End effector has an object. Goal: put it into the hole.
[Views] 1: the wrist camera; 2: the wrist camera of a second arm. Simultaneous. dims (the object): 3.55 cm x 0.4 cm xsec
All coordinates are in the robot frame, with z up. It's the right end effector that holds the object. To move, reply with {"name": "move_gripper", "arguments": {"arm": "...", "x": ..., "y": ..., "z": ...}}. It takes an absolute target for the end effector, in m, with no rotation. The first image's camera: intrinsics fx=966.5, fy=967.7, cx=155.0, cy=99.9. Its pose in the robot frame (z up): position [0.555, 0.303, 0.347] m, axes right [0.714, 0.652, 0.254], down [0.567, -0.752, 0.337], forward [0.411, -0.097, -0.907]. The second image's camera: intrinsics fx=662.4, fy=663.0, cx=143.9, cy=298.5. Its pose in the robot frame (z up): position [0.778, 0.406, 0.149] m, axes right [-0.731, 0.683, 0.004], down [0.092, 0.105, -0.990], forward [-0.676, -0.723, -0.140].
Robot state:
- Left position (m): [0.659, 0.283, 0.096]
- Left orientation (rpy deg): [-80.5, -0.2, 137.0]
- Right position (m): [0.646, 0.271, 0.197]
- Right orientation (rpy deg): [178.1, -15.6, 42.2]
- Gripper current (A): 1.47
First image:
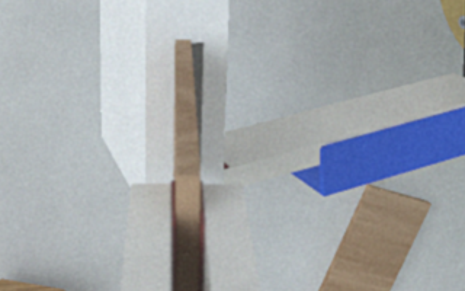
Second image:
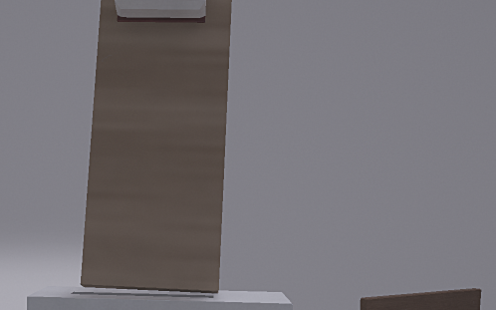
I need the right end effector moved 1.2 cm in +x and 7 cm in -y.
{"name": "move_gripper", "arguments": {"arm": "right", "x": 0.658, "y": 0.201, "z": 0.197}}
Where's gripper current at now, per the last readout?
1.47 A
